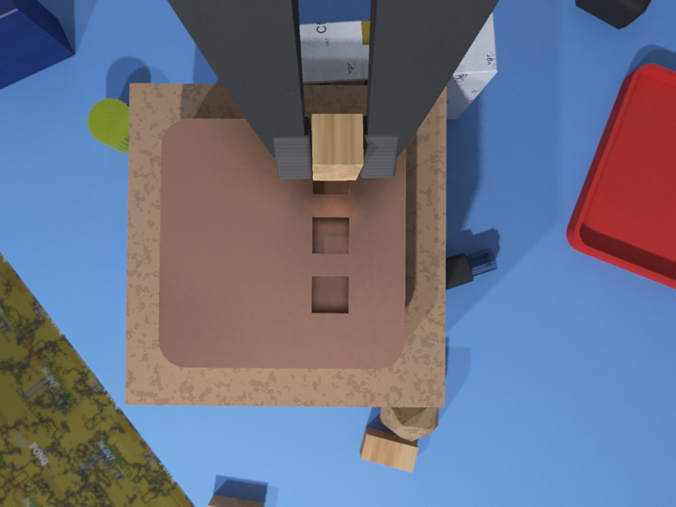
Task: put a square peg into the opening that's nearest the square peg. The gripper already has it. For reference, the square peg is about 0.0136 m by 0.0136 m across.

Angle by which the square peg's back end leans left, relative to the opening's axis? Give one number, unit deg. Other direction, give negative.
-2
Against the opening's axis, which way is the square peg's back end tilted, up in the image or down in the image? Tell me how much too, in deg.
0°
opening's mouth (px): (331, 175)
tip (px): (334, 159)
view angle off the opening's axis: 9°
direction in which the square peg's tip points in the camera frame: [-0.04, 0.01, 1.00]
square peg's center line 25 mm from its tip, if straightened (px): (334, 142)
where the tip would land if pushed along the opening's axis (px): (334, 174)
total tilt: 2°
